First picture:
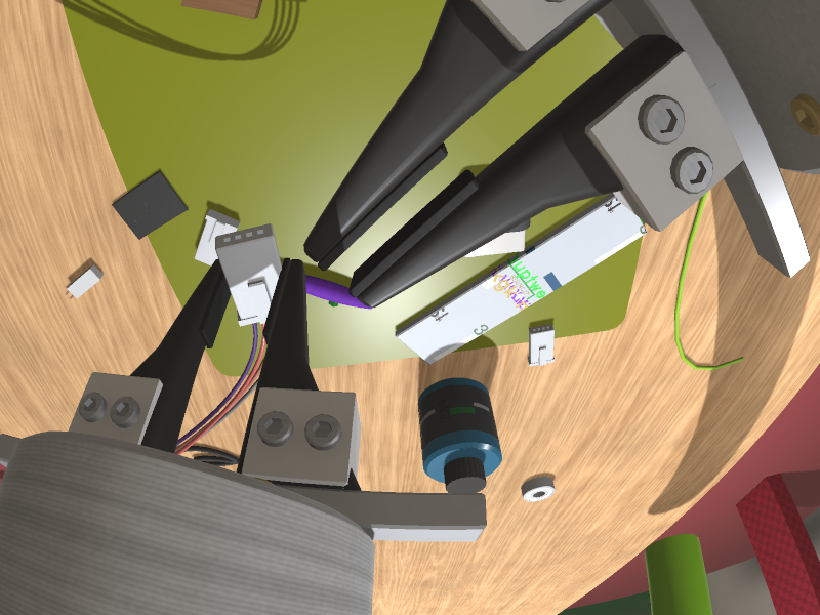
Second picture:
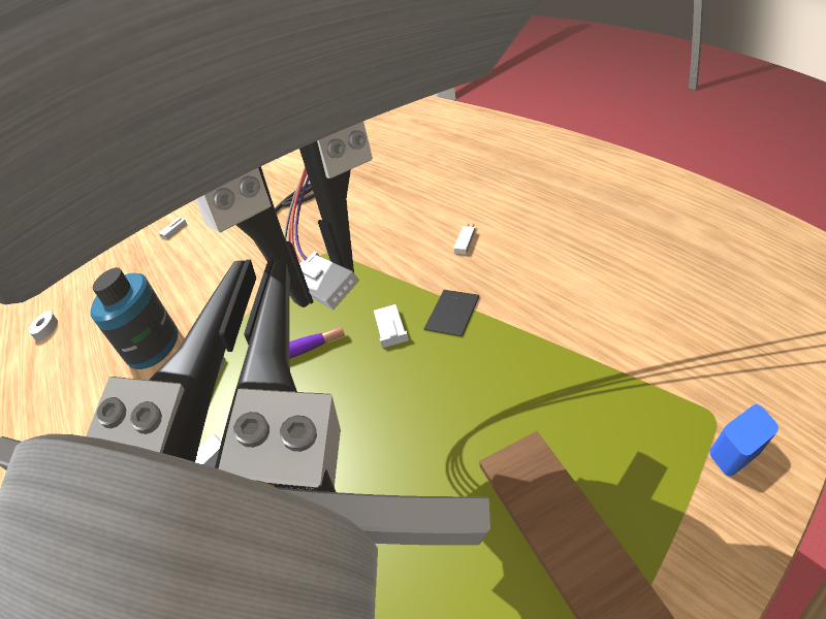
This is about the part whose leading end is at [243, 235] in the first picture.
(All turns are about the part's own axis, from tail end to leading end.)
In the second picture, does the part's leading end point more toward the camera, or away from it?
toward

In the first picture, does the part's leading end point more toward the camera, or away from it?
toward

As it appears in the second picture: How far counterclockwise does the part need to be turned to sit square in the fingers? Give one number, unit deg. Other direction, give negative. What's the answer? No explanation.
-20
